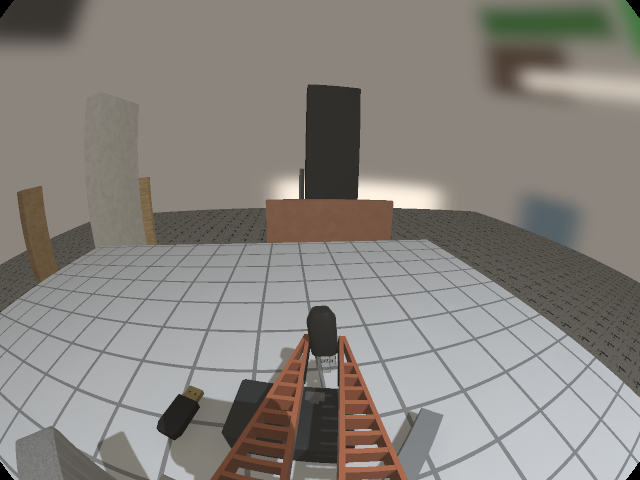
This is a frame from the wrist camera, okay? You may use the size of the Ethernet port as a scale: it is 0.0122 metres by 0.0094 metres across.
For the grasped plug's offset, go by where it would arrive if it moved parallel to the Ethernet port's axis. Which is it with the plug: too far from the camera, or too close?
Too far from the camera, 12.9 mm.
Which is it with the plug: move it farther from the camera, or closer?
Move it closer to the camera, 12.9 mm.
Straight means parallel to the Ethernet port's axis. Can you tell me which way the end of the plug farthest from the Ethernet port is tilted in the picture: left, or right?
Left
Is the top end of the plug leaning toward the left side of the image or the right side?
Left side
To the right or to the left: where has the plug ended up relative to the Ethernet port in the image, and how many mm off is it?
To the right, 6.6 mm
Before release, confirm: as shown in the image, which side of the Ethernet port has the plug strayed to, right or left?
Right
